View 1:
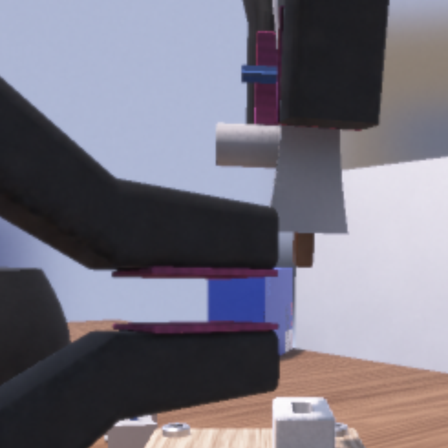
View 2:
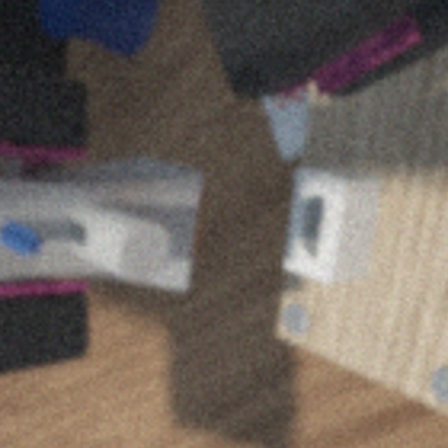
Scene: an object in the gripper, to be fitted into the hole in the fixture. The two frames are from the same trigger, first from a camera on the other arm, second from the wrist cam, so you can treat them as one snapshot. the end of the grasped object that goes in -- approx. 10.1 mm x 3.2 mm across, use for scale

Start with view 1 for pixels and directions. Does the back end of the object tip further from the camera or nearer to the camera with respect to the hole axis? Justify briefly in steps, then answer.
If it were straight, the object would be seen about 89° from end-on
It's seen about 86° from end-on
Its back end leans 89 - 86 = 3° nearer to the camera, so its tip points further from the camera
Answer: Nearer

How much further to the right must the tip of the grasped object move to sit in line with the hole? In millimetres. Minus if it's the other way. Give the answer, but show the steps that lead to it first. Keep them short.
Tip at (302, 265), hole at (302, 407)
Gap along the axis ≈ 26.4 mm
Pushed straight in, it lands at (301, 410)
Its miss has a component of 1.1 px to the left
Scale that way ≈ 5.42 px/mm
Offset = 1.1 / 5.42 = 0.2 mm
Answer: 0.2

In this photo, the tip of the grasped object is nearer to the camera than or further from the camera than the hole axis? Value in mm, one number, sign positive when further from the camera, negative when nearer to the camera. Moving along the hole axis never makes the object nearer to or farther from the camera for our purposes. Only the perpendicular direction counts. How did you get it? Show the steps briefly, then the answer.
View 1: tip at (302, 265), hole at (302, 407)
View 2: tip at (196, 221), hole at (312, 225)
Let g be the gap along the axis, d the offset away from view 1's camera, and s the offset to the right in view 1
s ≈ -0.2 mm
In view 1 it looks 25.3 mm out along the axis: 0.98 g + 0.21 d = 25.3
In view 2 it looks -2.1 mm across the axis (down is positive): 0.93 d - 0.36 s = -2.1
Solving: g = 26.3 mm, d = -2.3 mm
Answer: -2.3

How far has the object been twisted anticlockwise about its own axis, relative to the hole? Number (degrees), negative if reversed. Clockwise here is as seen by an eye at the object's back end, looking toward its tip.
1

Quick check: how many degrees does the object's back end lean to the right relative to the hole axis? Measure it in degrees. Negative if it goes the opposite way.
2

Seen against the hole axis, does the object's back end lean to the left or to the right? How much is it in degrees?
2° right
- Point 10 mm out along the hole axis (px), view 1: (302, 354)
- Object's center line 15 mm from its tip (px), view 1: (306, 180)
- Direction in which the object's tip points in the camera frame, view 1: [-0.04, 0.99, 0.16]
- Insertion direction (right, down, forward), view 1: [-0.01, 0.99, 0.11]
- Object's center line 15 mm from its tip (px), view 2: (108, 221)
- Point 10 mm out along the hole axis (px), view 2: (271, 229)
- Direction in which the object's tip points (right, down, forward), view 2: [0.84, -0.03, 0.54]
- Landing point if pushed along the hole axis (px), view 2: (316, 212)

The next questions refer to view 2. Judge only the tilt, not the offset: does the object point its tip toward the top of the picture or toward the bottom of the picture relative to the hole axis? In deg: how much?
3° down

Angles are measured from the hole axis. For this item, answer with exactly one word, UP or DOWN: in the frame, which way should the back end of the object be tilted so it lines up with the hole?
DOWN
